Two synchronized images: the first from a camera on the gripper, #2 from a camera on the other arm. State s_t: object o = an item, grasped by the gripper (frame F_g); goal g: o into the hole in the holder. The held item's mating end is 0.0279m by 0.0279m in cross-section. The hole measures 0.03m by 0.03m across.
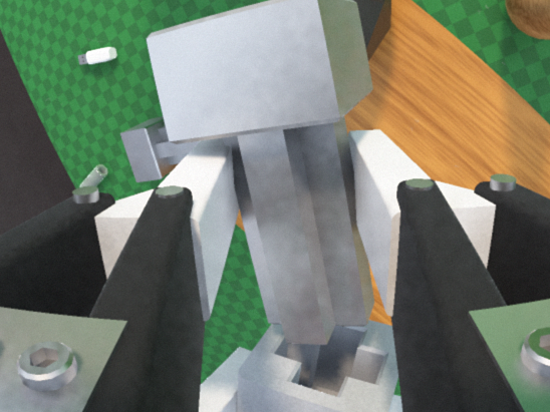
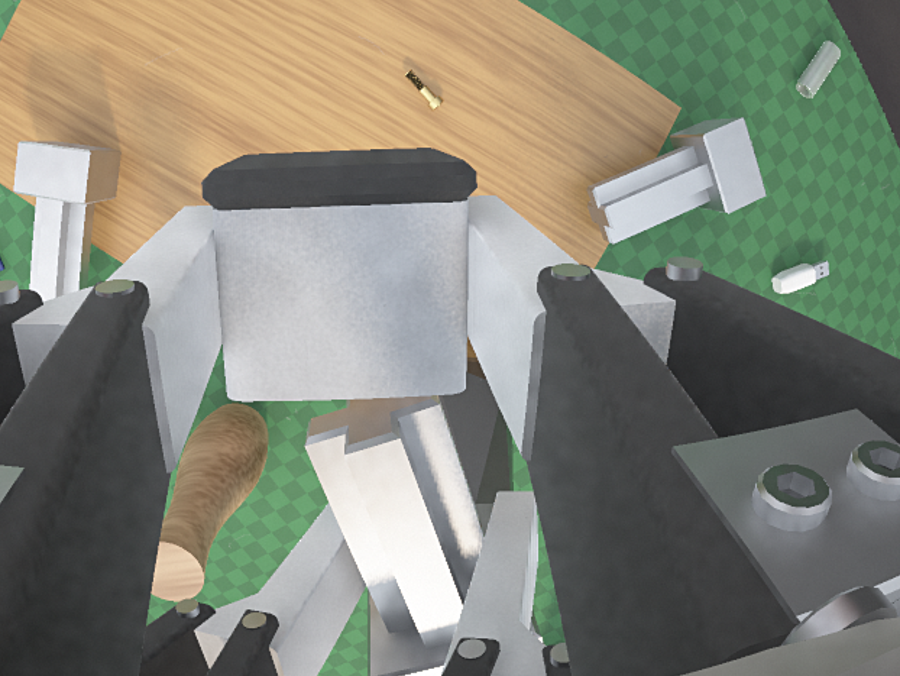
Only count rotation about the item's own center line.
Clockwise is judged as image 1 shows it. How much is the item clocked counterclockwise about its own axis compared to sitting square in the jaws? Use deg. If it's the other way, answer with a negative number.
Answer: -19.6

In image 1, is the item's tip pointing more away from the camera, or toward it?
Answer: away
